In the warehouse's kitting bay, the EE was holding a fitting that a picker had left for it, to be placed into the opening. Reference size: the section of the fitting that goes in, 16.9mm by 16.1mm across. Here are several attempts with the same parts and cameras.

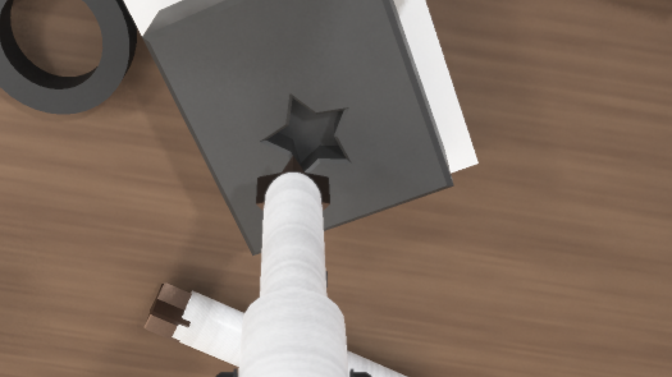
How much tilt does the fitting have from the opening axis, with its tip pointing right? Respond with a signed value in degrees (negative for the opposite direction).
-3
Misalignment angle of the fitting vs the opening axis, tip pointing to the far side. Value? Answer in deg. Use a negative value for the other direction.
-5
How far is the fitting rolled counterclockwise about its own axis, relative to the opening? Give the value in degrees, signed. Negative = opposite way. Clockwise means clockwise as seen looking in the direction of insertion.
-23
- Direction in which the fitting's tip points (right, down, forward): [0.01, -0.64, 0.77]

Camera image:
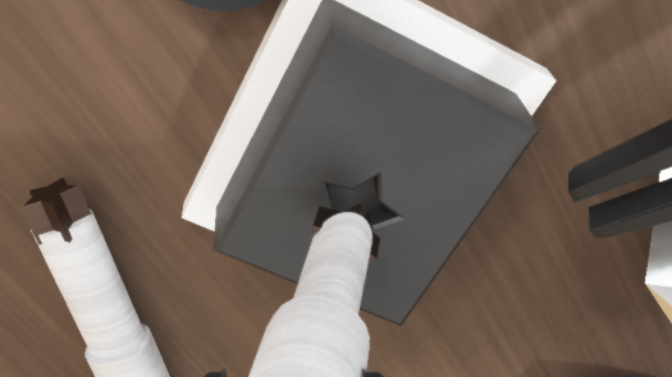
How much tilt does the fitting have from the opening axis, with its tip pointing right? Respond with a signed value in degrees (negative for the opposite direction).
10
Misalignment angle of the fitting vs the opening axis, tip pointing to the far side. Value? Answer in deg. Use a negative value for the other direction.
8
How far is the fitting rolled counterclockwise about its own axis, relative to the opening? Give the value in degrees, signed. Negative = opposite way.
1
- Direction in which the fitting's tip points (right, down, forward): [0.17, -0.50, 0.85]

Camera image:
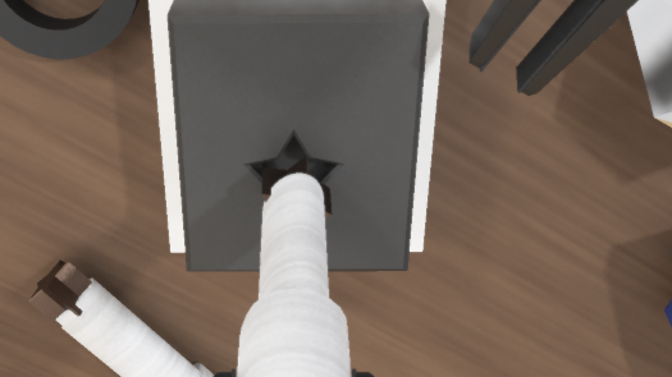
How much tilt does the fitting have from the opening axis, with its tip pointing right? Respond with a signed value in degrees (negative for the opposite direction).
0
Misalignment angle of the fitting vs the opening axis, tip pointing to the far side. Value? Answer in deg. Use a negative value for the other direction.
-6
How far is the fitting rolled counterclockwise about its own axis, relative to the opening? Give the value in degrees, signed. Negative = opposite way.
-19
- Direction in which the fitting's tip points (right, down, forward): [0.01, -0.64, 0.77]

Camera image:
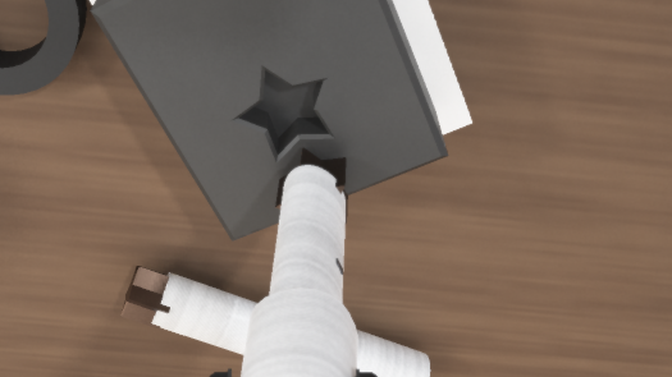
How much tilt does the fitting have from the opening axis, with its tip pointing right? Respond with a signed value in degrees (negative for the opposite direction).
4
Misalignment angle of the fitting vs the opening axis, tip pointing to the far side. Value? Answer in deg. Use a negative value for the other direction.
-2
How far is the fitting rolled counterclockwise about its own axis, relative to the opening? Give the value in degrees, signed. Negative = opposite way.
-3
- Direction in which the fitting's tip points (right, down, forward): [0.08, -0.67, 0.74]

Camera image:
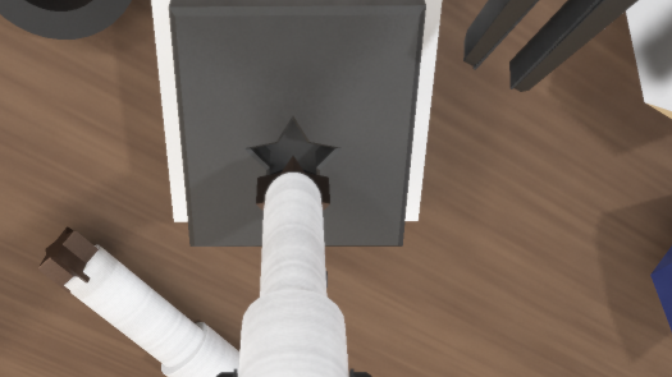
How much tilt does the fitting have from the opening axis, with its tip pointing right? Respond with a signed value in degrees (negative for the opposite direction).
0
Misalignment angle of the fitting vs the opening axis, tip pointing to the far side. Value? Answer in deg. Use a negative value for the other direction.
0
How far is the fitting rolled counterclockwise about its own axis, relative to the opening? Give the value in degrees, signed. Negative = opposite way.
0
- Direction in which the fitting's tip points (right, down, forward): [0.01, -0.64, 0.77]

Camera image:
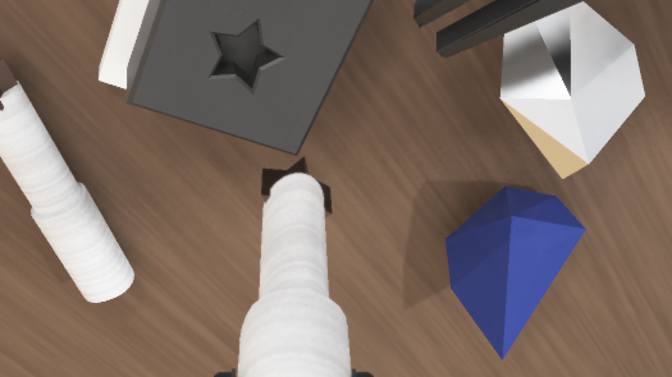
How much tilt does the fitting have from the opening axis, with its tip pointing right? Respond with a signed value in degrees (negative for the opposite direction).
7
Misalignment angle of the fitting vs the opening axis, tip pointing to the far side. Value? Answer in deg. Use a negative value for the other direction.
4
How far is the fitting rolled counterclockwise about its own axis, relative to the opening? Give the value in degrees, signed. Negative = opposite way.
6
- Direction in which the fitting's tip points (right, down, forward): [0.01, -0.64, 0.77]
